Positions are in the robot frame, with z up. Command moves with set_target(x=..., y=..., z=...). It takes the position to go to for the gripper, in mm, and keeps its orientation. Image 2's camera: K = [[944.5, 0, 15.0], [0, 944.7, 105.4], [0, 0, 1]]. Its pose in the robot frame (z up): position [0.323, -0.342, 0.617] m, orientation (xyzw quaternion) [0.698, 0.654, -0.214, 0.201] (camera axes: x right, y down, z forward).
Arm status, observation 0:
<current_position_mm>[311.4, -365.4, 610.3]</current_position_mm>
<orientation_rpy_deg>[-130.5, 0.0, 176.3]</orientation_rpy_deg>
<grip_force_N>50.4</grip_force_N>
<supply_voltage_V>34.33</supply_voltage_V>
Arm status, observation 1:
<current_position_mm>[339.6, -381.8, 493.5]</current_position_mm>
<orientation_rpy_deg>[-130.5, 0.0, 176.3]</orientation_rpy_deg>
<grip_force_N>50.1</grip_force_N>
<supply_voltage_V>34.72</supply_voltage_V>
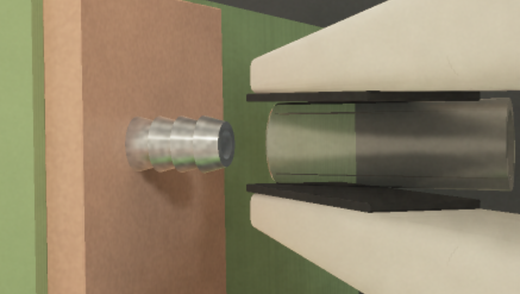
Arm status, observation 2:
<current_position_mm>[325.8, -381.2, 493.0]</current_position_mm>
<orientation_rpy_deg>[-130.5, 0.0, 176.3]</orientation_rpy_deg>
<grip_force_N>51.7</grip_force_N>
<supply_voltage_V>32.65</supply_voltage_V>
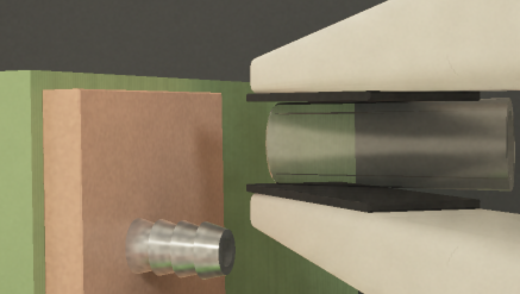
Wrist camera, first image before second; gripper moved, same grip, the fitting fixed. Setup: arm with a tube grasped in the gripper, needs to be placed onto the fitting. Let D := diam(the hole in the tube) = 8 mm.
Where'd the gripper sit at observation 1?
[339.6, -381.8, 493.5]
